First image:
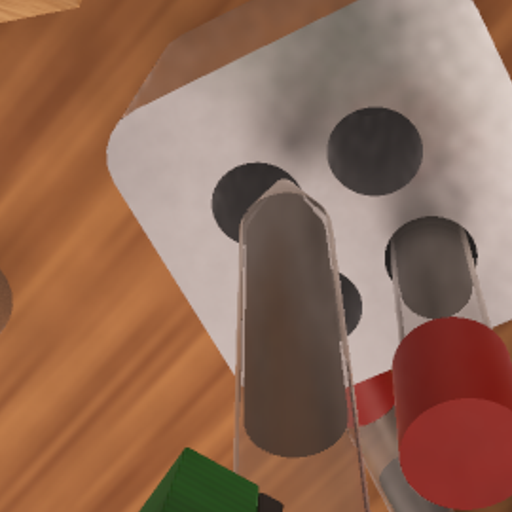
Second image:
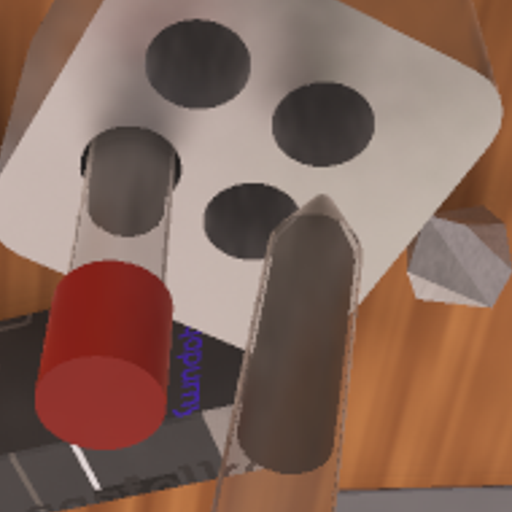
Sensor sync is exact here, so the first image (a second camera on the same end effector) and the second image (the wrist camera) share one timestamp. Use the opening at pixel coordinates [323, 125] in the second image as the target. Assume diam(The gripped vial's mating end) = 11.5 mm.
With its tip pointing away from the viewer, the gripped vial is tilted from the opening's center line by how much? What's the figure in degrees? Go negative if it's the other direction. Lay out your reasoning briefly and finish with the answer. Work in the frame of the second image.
Tip at (322, 203)
30 mm back along its center line: (297, 364)
If it were straight, that would be at (334, 377)
The difference has a component of 13.8 px toward the viewer
At about 6.75 px/mm, that's 13.8 / 6.75 = 2.0 mm
Its rear end leans asin(2.0 / 30) = 4° that way, so its tip points away from the viewer
Final answer: 4

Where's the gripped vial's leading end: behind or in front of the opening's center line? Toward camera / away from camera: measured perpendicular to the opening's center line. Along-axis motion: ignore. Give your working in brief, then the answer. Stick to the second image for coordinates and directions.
The second image: tip at (322, 203), opening at (323, 125)
The first image: tip at (283, 188), opening at (258, 205)
Let g be the gap along the axis, d the offset away from the second image's camera, and s the offset to the right in the second image
s ≈ -0.8 mm
In the second image it looks 9.9 mm out along the axis: 0.57 g + 0.82 d = 9.9
In the first image it looks -2.8 mm out along the axis: 0.44 g - 0.86 d - 0.27 s = -2.8
Solving: g = 7.1 mm, d = 7.1 mm
Final answer: Behind

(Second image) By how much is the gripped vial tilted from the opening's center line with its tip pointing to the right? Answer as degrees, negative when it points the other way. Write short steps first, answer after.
Tip at (322, 203)
30 mm back along its center line: (297, 364)
If it were straight, that would be at (334, 377)
The difference has a component of 36.6 px to the left
At about 9.32 px/mm, that's 36.6 / 9.32 = 3.9 mm
Its rear end leans asin(3.9 / 30) = 7° that way, so its tip points to the right
Final answer: 7

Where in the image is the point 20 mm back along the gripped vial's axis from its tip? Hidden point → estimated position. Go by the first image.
(288, 281)

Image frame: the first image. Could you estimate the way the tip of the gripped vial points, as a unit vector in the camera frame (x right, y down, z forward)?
[-0.05, -0.43, 0.90]

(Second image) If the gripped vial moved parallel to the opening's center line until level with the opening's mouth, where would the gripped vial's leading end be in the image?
(320, 170)

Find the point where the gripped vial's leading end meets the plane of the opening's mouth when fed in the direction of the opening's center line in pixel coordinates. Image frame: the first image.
(286, 167)

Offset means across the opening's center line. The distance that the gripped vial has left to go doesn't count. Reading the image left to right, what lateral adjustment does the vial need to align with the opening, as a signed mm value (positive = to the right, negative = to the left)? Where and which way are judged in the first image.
-3.1 mm

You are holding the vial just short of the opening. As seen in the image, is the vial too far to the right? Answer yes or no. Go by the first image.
Yes
